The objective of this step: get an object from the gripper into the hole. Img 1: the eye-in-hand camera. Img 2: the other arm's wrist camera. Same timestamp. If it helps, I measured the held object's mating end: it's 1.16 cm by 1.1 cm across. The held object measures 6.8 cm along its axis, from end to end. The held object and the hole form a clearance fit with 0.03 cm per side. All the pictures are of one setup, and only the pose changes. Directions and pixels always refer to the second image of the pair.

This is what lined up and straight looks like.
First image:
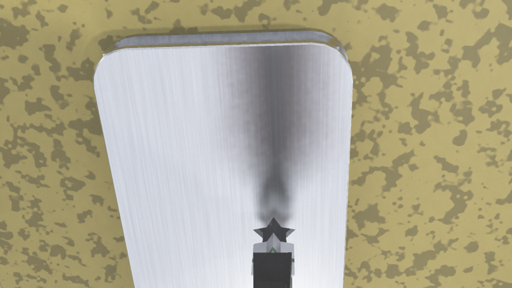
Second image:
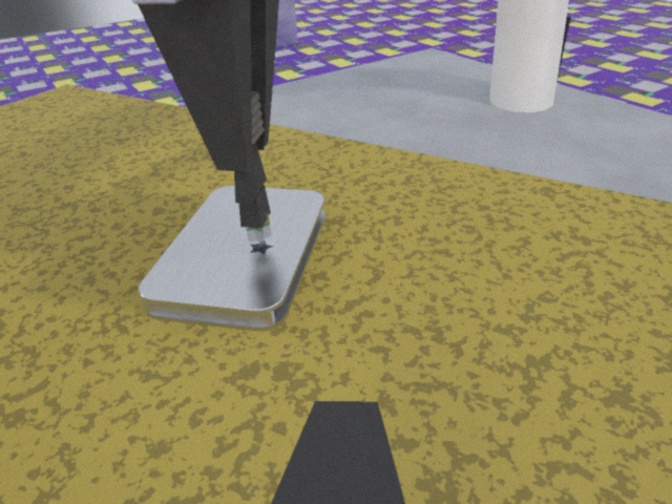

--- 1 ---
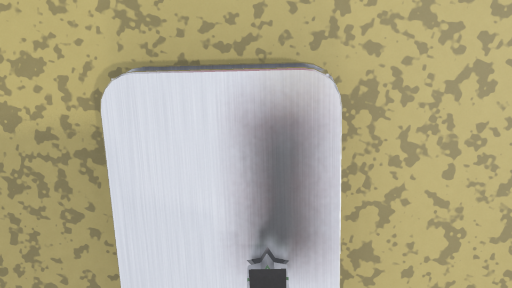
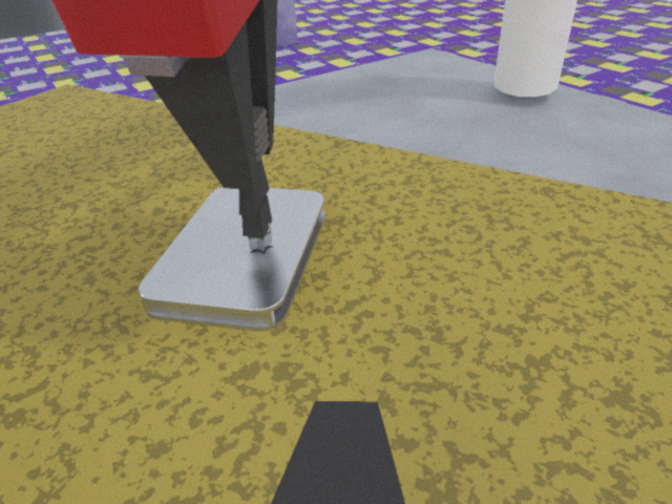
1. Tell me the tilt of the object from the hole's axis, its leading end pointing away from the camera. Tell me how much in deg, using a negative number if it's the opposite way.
5

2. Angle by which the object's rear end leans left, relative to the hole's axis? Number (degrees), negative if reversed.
-2

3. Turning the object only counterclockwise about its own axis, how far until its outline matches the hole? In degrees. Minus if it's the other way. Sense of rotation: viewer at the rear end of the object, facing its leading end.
0
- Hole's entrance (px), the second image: (260,247)
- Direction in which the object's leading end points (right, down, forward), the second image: [-0.01, 0.75, 0.66]

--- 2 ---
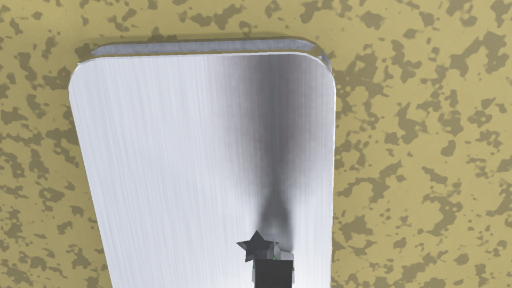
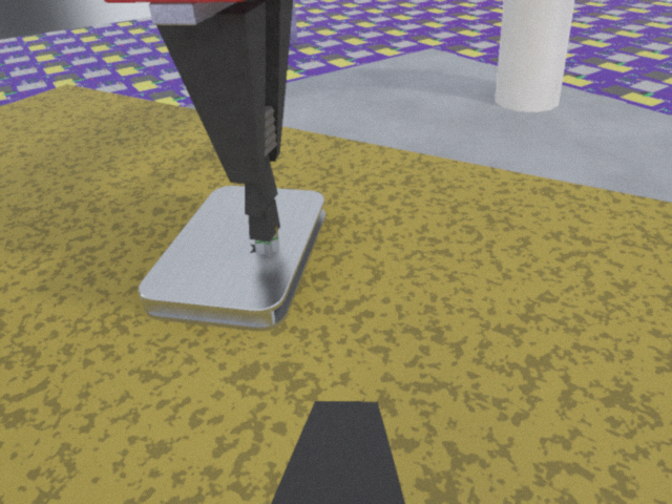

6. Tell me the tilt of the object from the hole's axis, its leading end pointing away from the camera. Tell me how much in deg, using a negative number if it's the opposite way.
-3

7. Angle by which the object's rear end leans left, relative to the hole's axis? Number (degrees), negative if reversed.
-2

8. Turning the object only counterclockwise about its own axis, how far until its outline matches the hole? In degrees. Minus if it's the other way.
4
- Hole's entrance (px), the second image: (260,247)
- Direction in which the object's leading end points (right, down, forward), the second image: [0.02, 0.84, 0.54]

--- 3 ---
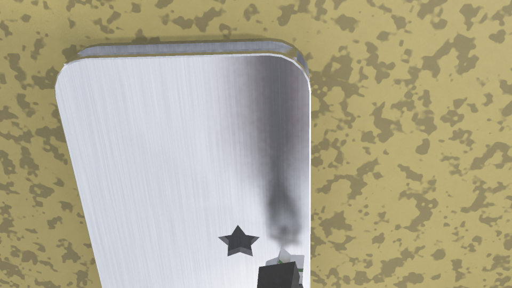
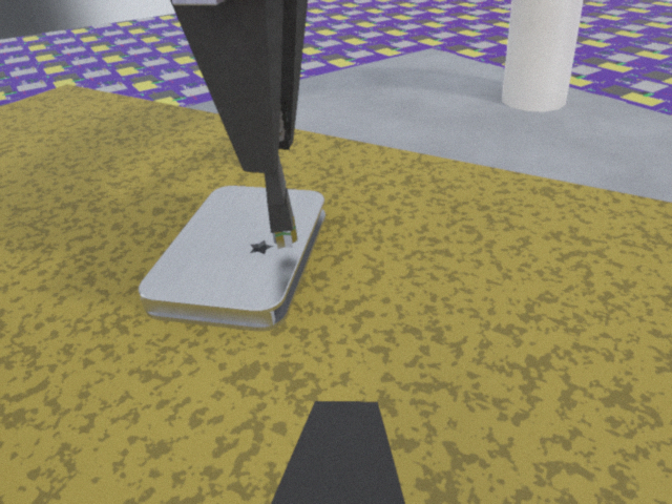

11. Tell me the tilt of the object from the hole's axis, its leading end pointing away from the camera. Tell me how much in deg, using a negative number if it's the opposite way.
-6

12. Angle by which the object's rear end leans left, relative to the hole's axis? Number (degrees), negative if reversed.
3

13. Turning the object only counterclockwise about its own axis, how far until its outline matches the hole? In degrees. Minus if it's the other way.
-14
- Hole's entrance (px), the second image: (260,247)
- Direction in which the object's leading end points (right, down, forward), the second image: [0.10, 0.86, 0.50]
